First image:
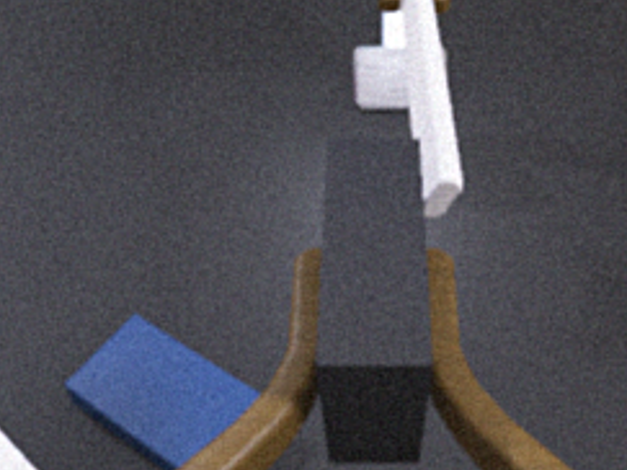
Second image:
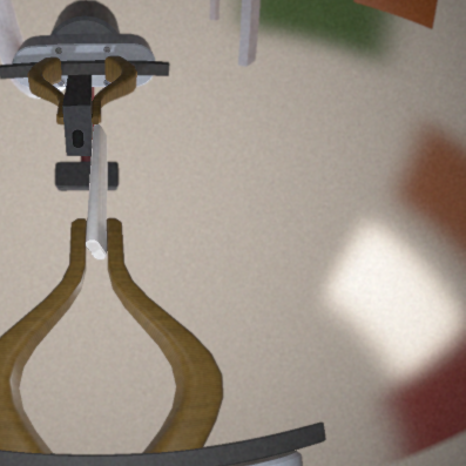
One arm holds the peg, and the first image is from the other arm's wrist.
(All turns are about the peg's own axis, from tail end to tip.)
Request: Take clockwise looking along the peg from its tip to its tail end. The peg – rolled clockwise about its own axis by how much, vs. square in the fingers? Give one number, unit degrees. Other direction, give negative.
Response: 27

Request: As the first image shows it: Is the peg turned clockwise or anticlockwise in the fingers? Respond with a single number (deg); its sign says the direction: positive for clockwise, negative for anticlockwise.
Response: 27

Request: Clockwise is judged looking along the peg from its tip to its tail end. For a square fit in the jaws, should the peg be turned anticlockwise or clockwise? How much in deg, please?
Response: 27° anticlockwise

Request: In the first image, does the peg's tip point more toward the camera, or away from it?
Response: Toward

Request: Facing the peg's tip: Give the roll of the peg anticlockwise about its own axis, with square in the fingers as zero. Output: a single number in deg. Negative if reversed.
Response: -27
